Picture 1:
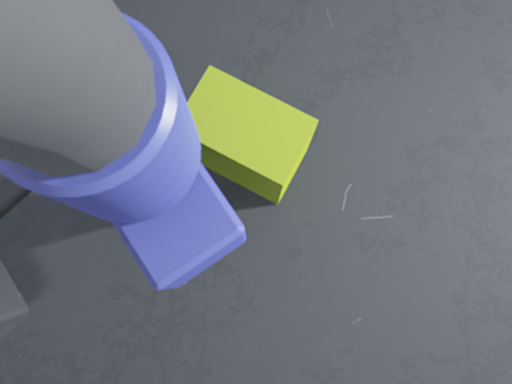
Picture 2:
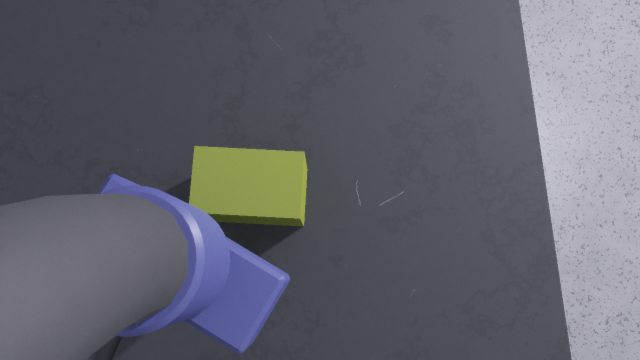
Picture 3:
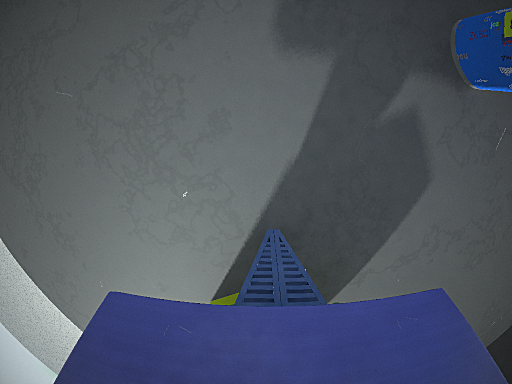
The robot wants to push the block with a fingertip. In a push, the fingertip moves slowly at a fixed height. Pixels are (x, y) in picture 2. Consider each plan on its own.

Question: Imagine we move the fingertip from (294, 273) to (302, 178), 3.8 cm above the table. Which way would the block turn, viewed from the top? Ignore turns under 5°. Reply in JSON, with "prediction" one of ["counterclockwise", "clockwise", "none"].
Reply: {"prediction": "counterclockwise"}

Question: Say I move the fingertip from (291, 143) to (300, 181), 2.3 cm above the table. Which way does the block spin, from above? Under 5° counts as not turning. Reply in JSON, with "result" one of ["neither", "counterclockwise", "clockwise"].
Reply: {"result": "clockwise"}

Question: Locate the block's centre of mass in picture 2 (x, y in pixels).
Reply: (253, 189)
